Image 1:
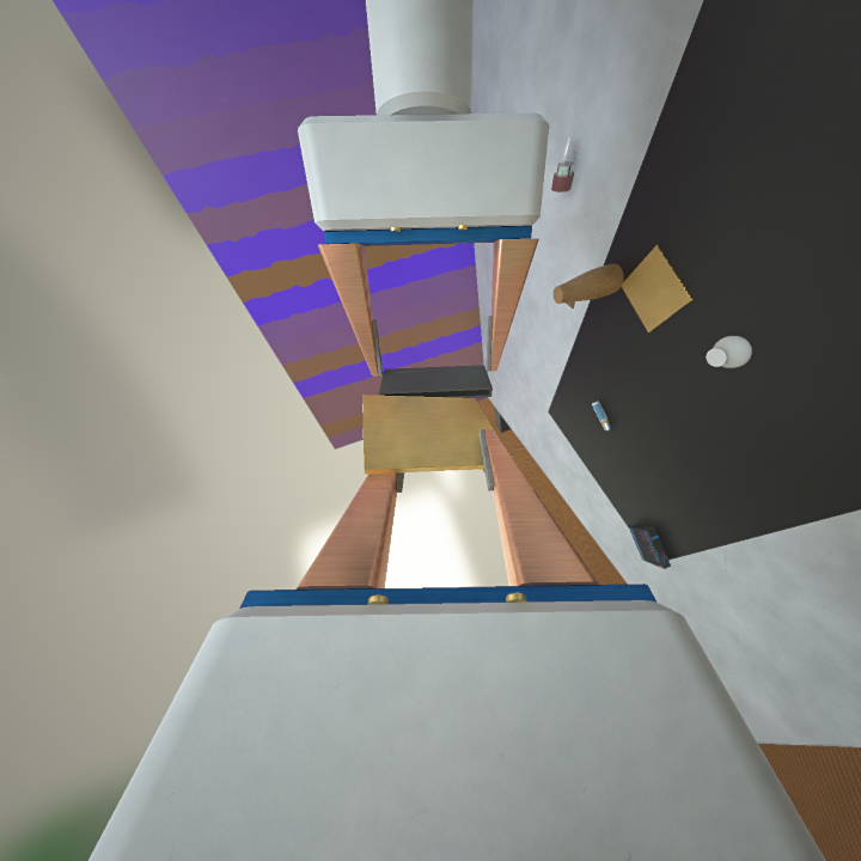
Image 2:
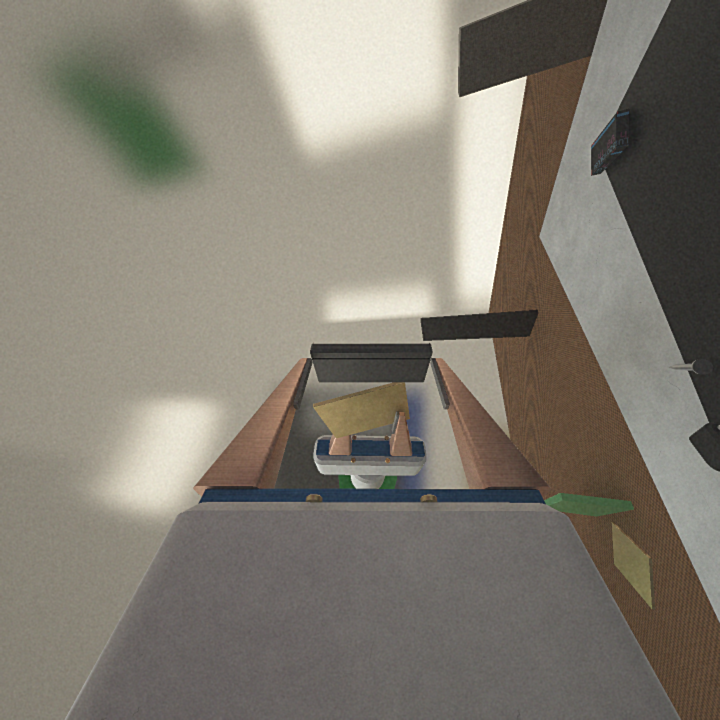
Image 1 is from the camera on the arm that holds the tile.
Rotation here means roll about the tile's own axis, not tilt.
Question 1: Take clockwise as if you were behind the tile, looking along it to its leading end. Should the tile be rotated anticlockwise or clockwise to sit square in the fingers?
anticlockwise

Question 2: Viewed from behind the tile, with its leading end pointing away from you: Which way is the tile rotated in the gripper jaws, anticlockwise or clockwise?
clockwise

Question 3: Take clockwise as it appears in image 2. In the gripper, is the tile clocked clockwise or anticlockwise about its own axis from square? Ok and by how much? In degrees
anticlockwise, 11°
